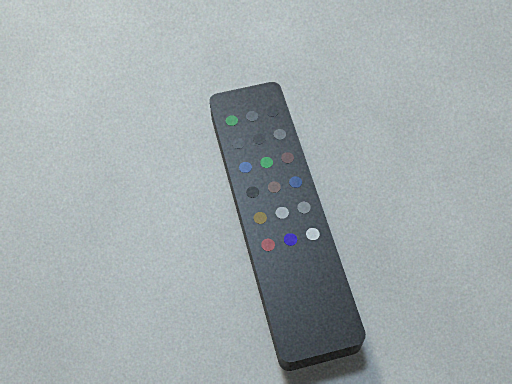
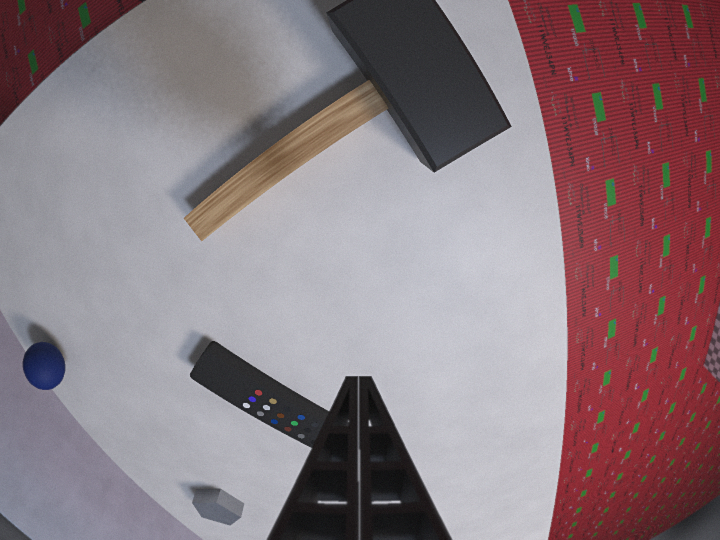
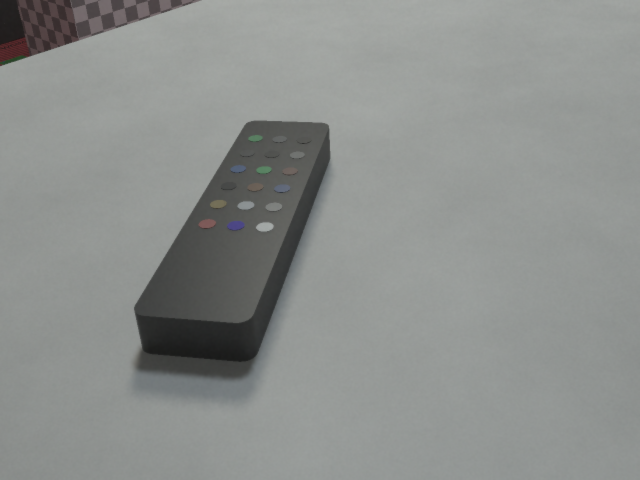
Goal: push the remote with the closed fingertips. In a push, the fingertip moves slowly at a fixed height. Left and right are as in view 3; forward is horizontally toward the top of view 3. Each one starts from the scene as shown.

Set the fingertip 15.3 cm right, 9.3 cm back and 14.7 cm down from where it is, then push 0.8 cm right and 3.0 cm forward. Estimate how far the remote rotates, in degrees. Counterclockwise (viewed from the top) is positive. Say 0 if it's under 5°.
0

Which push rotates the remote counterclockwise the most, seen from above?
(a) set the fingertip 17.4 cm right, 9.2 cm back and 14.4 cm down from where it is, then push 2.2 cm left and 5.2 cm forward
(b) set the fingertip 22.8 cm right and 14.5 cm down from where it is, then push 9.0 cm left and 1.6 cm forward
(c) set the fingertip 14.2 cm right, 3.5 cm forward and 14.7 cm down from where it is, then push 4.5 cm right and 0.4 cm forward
(b)

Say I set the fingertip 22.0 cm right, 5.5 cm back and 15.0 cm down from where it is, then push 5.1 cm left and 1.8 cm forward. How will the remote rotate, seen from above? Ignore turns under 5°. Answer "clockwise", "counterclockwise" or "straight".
clockwise

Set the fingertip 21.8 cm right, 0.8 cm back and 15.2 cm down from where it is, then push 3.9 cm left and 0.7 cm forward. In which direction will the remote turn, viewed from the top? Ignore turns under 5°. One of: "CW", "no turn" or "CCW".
CW

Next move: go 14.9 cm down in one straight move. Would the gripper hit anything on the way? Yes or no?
No

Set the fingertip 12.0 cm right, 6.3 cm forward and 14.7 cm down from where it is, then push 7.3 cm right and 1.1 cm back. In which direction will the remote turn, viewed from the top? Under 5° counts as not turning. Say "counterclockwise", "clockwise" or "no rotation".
clockwise
